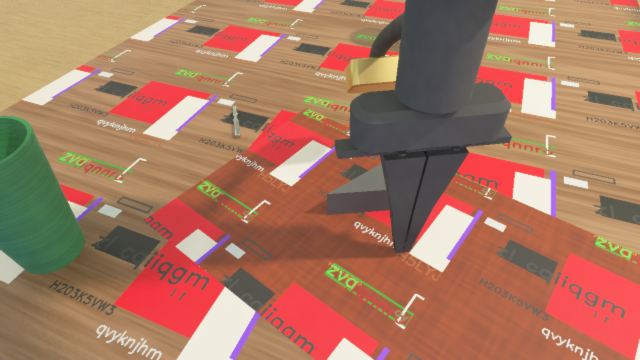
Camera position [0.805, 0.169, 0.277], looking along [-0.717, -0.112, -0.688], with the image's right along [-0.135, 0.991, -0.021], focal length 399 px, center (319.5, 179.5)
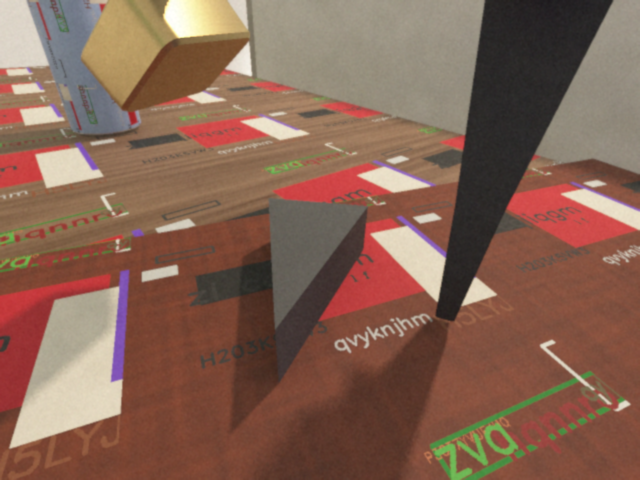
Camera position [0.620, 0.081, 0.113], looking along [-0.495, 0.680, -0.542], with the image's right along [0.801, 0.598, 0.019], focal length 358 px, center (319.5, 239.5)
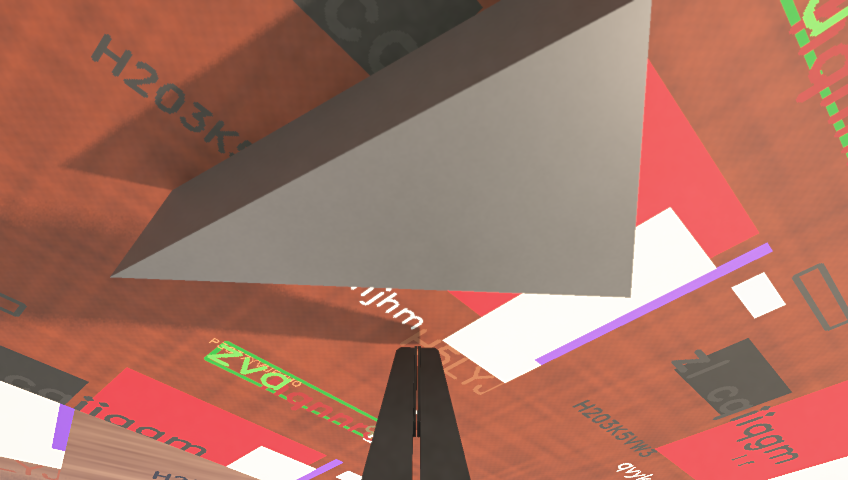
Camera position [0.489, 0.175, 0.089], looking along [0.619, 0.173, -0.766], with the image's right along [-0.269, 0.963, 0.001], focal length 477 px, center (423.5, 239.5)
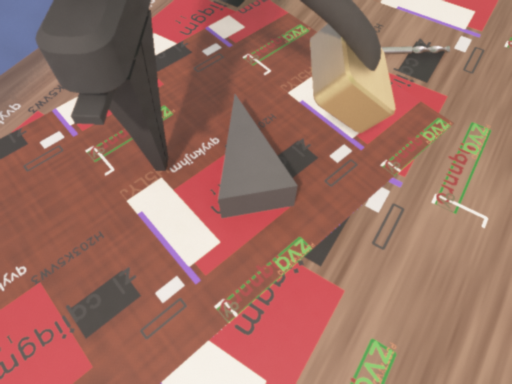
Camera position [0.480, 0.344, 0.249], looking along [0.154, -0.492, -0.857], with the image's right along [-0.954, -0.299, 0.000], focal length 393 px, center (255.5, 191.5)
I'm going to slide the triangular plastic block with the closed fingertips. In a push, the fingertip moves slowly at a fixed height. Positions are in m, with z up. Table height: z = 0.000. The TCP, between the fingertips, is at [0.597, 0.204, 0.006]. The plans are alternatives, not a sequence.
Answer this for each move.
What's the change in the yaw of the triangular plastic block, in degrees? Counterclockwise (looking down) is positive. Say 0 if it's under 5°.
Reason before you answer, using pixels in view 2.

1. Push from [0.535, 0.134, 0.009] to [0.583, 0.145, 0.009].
Center of mass: [307, 255]
Path: [219, 336] to [341, 386]
Looking along the push, its line passes 0.055 m right of the center of mass.
Pushing on the right turns it counterclockwise.
Answer: 22

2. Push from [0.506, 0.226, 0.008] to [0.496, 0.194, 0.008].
Center of mass: [307, 255]
Path: [309, 219] to [259, 236]
Looking along the push, its line passes 0.036 m right of the center of mass.
Pushing on the right turns it counterclockwise.
Answer: 28

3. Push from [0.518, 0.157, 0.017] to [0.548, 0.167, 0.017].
Center of mass: [307, 255]
Path: [233, 272] to [300, 289]
Looking along the push, its line passes 0.027 m right of the center of mass.
Pushing on the right turns it counterclockwise.
Answer: 24

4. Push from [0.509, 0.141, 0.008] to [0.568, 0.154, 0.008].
Center of mass: [307, 255]
Path: [191, 298] to [321, 347]
Looking along the push, its line passes 0.043 m right of the center of mass.
Pushing on the right turns it counterclockwise.
Answer: 24

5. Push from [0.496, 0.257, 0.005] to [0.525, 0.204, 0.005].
Center of mass: [307, 255]
Path: [326, 201] to [312, 252]
The line of the push goes through the center of mass.
That leaves almost no lever to turn it.
Answer: 0
